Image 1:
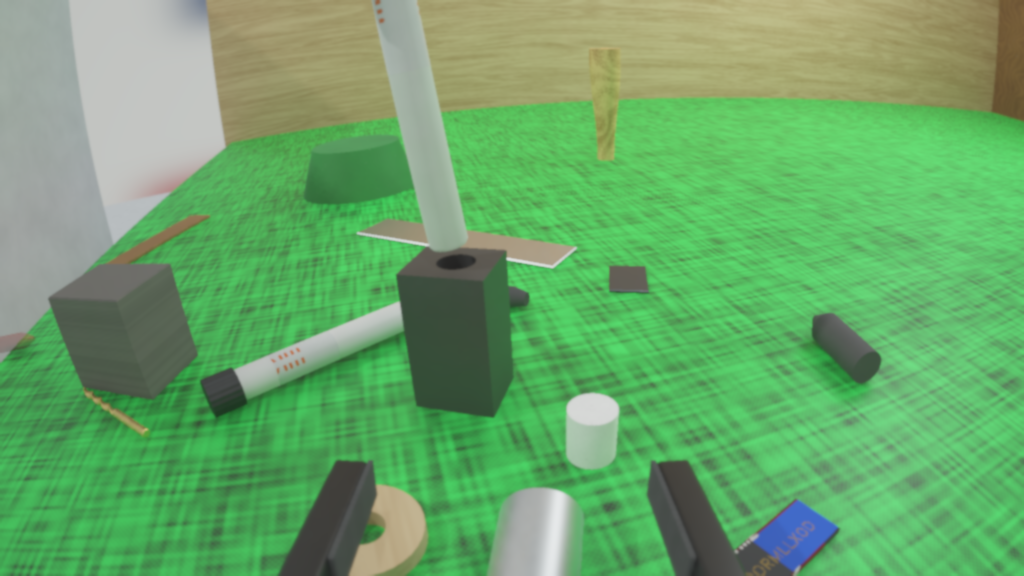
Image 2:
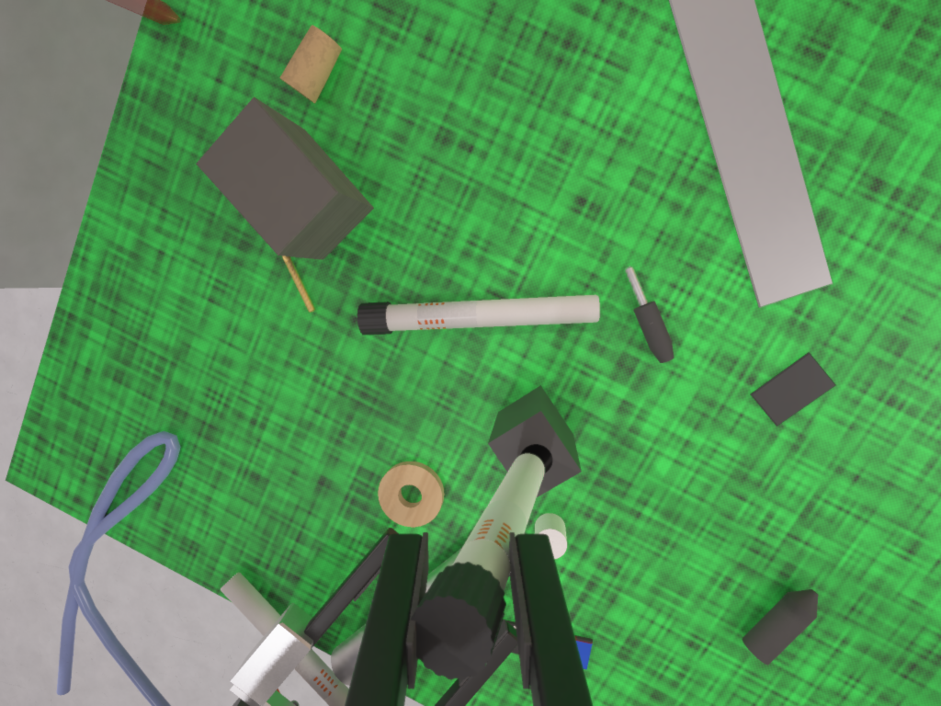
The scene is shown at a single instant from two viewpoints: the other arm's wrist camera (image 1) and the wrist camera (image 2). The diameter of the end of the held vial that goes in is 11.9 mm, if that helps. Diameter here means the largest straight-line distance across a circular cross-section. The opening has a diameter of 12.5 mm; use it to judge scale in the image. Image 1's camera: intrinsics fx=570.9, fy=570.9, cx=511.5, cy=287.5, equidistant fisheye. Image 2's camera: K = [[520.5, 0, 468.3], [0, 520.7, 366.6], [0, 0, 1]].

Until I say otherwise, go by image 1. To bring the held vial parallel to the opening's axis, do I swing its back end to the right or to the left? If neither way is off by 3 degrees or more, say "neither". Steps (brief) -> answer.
Tip at (449, 244)
50 mm back along its center line: (411, 79)
If it were straight, that would be at (434, 76)
The difference has a component of 23.6 px to the left
At about 3.63 px/mm, that's 23.6 / 3.63 = 6.5 mm
Its back end leans asin(6.5 / 50) = 7° that way, so its tip points to the right
=> Right

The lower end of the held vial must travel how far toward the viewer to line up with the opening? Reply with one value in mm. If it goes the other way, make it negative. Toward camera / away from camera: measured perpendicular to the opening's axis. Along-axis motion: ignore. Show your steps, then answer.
Image 1: tip at (449, 244), opening at (456, 261)
Image 2: tip at (528, 468), opening at (536, 459)
Let g be the gap along the axis, d the offset away from image 1's camera, and s the offset to the right in image 1
s ≈ -1.6 mm
In image 1 it looks 5.4 mm out along the axis: 0.93 g + 0.38 d = 5.4
In image 2 it looks 3.4 mm out along the axis: 0.33 g - 0.8 d + 0.51 s = 3.4
Solving: g = 6.8 mm, d = -2.5 mm
=> -2.5
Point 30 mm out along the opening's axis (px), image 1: (447, 166)
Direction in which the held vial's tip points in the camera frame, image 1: [0.18, 0.89, 0.43]
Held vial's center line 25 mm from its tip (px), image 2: (518, 489)
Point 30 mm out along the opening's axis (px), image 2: (535, 491)
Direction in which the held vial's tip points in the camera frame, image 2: [0.24, -0.08, 0.97]
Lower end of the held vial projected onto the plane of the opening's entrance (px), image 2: (529, 462)
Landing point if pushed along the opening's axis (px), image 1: (451, 265)

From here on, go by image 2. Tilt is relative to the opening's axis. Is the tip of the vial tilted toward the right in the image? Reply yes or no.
yes

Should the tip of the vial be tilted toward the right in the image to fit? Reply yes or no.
no

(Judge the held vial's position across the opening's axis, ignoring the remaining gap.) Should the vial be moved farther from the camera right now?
No

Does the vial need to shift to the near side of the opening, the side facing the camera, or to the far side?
near
